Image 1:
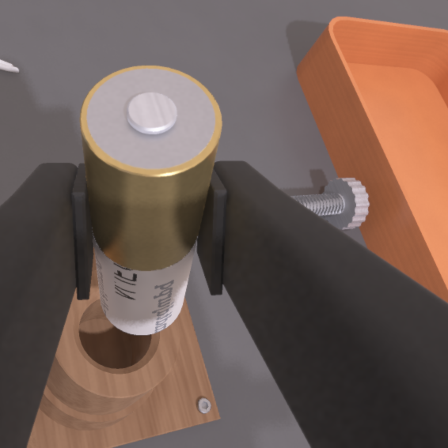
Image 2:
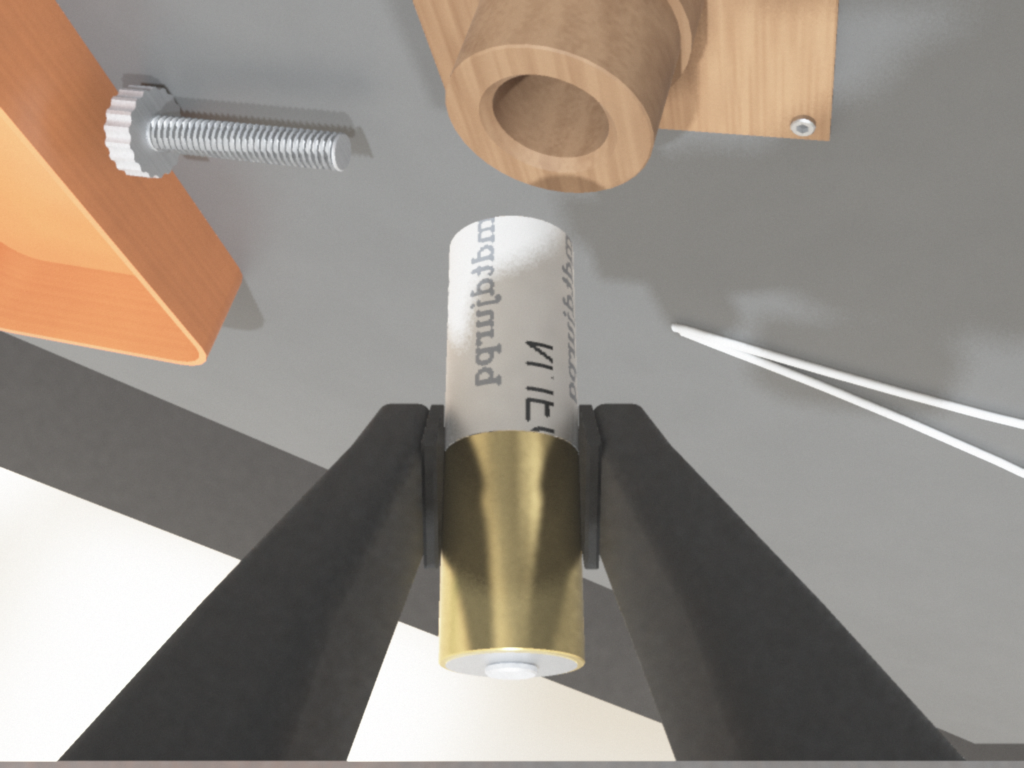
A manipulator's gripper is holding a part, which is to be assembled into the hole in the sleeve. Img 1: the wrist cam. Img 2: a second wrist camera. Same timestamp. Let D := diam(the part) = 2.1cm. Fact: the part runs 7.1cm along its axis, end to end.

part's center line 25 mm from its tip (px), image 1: [144, 251]
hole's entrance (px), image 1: [117, 329]
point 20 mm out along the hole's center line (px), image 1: [137, 304]
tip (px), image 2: [511, 249]
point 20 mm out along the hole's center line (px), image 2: [517, 214]
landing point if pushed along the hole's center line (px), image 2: [552, 126]
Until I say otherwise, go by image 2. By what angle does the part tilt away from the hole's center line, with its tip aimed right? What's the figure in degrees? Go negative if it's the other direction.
-16
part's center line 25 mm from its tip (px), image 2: [511, 381]
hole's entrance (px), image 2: [547, 126]
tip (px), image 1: [142, 295]
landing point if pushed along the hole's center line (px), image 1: [114, 329]
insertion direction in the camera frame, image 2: [0.27, -0.87, 0.42]
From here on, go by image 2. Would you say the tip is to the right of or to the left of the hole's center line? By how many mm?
0.9 mm right
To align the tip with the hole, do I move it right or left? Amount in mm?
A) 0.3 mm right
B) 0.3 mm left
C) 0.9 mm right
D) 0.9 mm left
D
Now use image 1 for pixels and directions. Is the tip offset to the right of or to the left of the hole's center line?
left
